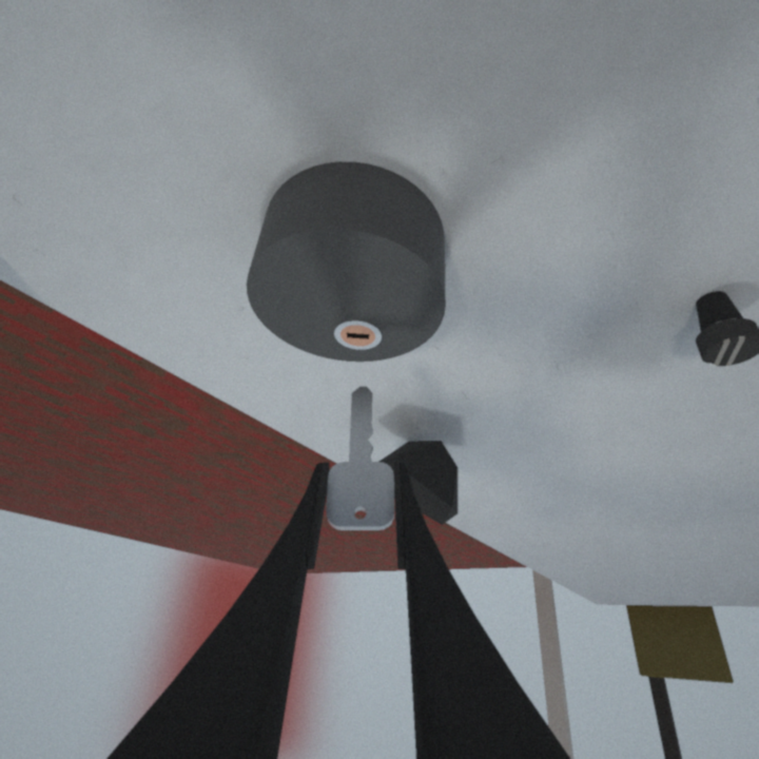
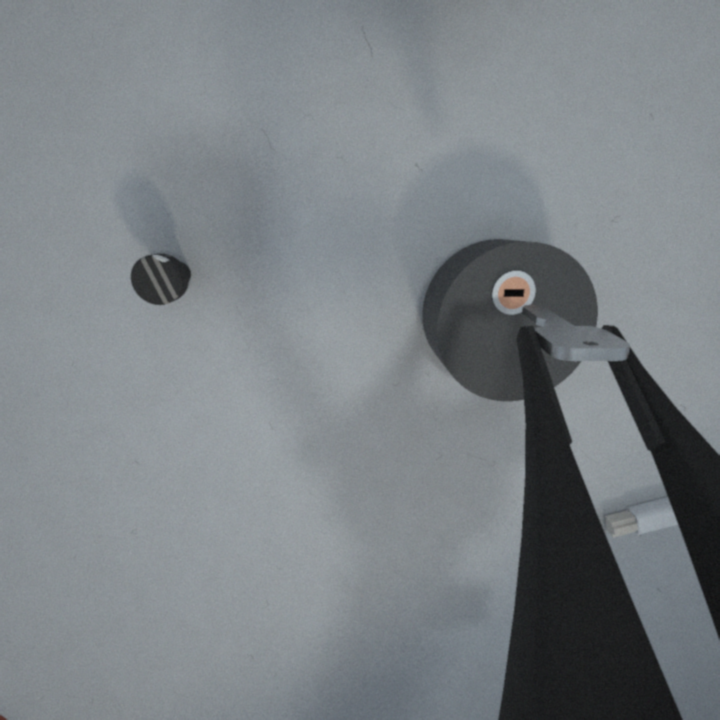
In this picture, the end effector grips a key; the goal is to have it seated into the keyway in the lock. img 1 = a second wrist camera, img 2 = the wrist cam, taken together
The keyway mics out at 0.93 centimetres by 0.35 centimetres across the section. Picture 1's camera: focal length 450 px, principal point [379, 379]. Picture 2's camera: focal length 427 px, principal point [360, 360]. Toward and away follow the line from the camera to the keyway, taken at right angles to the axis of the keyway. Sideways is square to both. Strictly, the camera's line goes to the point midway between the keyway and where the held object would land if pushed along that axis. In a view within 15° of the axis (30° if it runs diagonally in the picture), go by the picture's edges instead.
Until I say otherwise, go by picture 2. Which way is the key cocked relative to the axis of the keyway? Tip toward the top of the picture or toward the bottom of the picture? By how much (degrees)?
4.5 deg up
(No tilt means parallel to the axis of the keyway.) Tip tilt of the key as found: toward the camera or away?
As found, the tip is tilted 2.2° away from the camera.
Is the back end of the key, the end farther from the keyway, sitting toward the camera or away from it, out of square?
Toward the camera
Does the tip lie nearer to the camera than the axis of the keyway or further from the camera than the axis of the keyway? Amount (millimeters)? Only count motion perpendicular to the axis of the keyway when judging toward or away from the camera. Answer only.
3.5 mm nearer
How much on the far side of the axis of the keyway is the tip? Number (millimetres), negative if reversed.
-3.5
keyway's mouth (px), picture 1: [357, 335]
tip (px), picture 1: [363, 388]
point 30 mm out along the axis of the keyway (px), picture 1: [350, 399]
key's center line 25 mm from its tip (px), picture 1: [362, 448]
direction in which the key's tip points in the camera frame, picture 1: [0.00, -0.82, 0.57]
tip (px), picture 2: [528, 308]
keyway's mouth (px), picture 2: [514, 293]
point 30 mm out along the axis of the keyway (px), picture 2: [545, 305]
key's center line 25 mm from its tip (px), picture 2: [555, 326]
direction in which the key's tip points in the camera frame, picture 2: [0.01, -0.36, 0.93]
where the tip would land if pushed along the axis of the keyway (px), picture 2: [503, 297]
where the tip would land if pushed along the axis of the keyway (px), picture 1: [368, 333]
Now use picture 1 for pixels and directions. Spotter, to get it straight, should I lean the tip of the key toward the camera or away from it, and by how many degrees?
Toward the camera, 3.7°
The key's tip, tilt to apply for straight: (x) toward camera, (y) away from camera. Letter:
x
